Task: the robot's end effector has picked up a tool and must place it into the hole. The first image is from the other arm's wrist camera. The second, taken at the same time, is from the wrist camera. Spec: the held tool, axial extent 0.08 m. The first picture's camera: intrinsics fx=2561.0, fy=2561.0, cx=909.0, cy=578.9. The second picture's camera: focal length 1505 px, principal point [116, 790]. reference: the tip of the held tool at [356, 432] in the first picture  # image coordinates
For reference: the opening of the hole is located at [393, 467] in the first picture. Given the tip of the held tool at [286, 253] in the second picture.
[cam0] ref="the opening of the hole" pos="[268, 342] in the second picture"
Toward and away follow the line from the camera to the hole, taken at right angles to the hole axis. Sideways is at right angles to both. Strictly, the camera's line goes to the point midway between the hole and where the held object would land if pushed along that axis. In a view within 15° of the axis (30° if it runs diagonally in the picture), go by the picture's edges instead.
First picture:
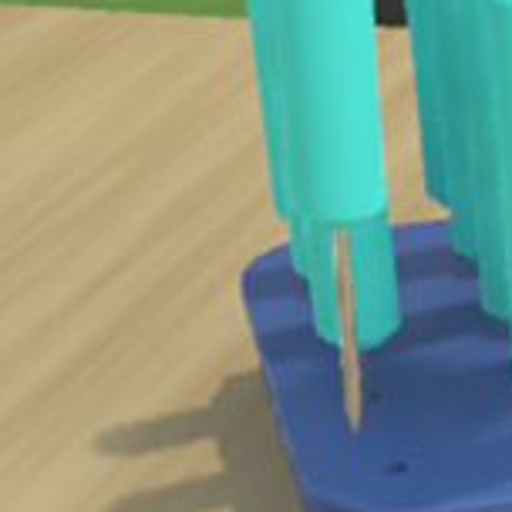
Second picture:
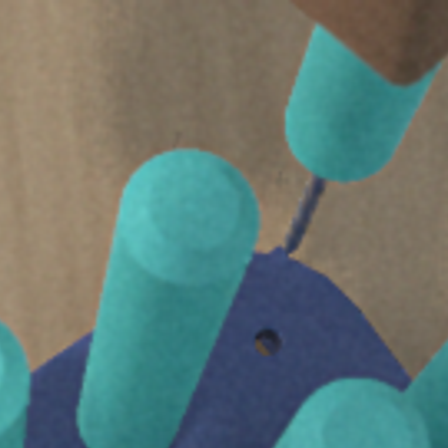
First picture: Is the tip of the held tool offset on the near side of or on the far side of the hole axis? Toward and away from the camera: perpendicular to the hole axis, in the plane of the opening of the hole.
near side

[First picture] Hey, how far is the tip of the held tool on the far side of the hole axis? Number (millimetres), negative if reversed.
-6

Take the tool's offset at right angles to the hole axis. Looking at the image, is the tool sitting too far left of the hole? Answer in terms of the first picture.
Yes

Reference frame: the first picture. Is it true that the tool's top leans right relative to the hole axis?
yes

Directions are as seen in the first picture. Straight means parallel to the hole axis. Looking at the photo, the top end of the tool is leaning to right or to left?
right
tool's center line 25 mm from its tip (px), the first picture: [341, 239]
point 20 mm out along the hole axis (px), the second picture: [306, 271]
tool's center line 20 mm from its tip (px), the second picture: [322, 171]
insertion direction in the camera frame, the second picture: [-0.09, 0.07, 0.99]
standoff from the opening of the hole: 8 mm
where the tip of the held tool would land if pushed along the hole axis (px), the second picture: [272, 283]
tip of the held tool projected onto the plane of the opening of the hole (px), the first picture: [363, 492]

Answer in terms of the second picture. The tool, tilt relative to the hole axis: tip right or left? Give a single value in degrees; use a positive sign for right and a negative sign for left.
1

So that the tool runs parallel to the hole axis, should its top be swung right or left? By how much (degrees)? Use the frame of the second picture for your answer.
1° right
